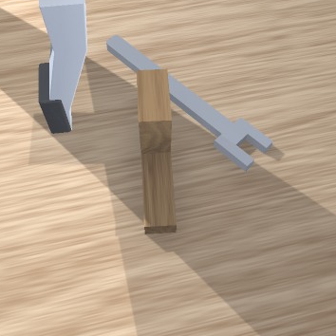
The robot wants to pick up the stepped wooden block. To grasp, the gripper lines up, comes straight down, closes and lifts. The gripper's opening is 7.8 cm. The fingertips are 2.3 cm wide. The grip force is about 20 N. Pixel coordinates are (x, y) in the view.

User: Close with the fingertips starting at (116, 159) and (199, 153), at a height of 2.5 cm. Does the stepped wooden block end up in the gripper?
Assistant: Yes
